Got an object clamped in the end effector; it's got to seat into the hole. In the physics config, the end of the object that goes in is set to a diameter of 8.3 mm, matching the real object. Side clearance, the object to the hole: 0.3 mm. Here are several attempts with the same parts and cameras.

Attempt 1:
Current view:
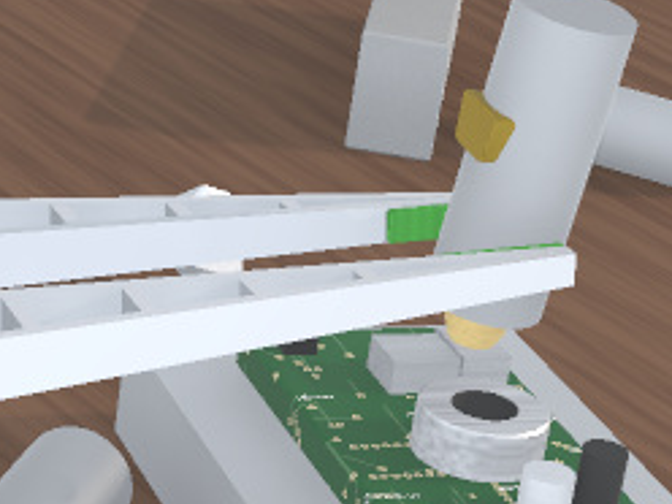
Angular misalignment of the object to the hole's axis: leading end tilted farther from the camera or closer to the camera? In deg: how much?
1.4° farther

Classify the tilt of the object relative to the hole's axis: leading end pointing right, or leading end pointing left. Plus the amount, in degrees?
6.7° left

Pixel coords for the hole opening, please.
(484, 405)

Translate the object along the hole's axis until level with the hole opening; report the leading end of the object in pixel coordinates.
(458, 403)

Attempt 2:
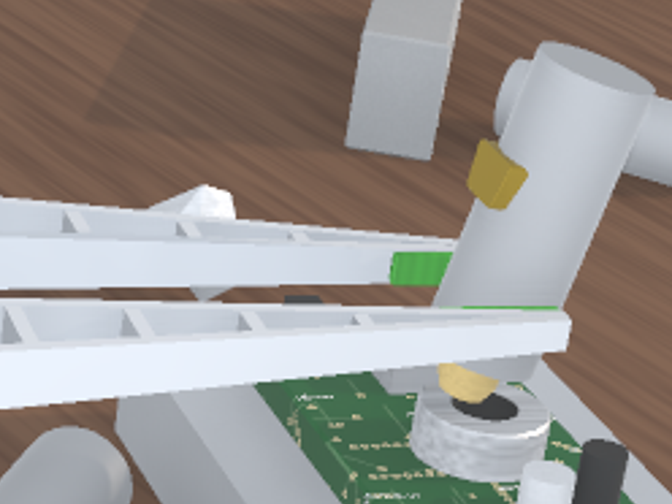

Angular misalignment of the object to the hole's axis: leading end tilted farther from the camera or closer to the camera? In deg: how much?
4.6° closer

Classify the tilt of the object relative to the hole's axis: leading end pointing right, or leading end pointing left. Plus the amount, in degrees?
11.8° left

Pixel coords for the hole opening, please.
(484, 405)

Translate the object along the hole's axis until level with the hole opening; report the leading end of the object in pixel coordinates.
(458, 401)

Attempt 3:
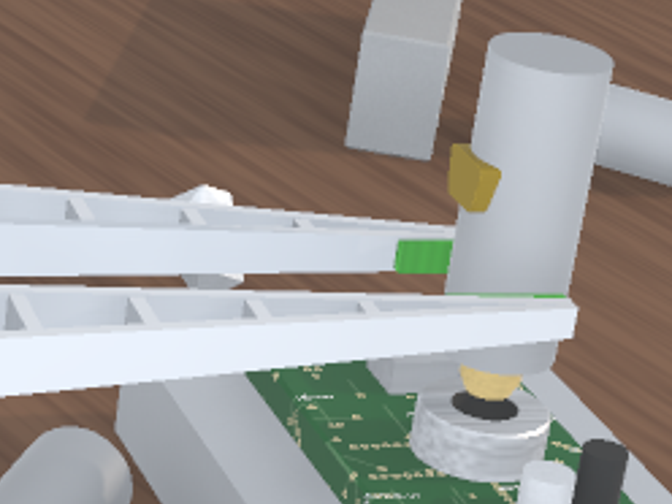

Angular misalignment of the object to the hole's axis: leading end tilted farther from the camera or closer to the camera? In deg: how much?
0.0°

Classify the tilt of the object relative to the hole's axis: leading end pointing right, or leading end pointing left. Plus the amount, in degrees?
0.0°

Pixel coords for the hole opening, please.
(484, 405)

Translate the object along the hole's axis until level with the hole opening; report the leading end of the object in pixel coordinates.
(484, 405)

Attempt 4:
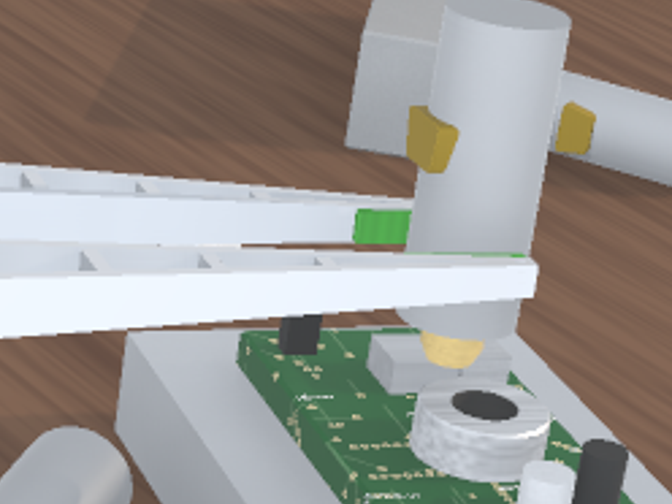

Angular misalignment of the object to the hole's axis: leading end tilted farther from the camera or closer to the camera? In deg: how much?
2.5° closer

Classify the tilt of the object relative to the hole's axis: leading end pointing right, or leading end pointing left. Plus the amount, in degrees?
0.6° right

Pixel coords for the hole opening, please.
(484, 405)

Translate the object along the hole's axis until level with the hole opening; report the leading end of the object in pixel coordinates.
(440, 407)

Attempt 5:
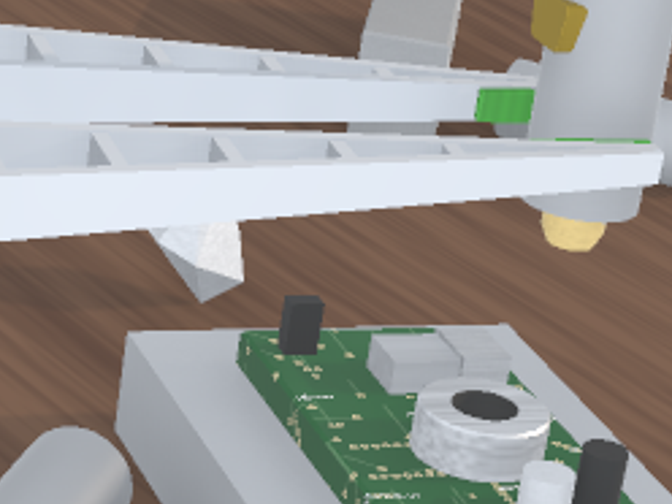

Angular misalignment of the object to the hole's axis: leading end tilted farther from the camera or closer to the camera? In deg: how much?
1.1° closer

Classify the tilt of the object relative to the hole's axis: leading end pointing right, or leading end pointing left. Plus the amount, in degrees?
0.2° right

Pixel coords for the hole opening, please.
(484, 405)

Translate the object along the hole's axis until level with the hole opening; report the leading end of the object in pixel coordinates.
(538, 401)

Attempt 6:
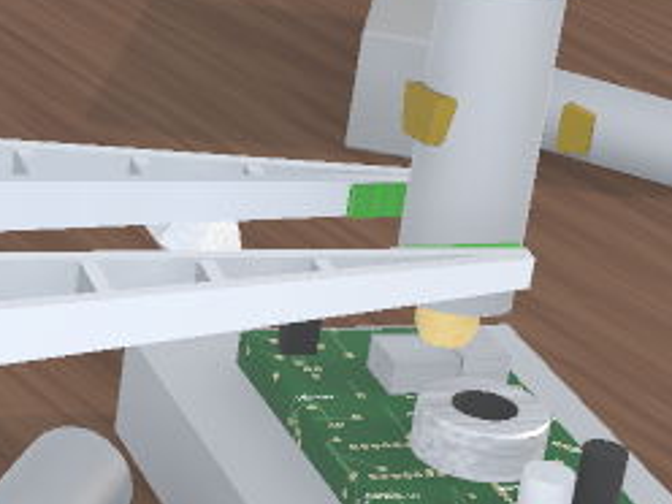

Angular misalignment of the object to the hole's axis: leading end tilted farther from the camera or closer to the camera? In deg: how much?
6.9° closer

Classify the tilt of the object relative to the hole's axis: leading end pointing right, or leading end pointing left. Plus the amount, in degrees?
0.5° right

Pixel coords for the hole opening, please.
(484, 405)

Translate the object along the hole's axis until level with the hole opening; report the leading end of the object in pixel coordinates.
(431, 407)
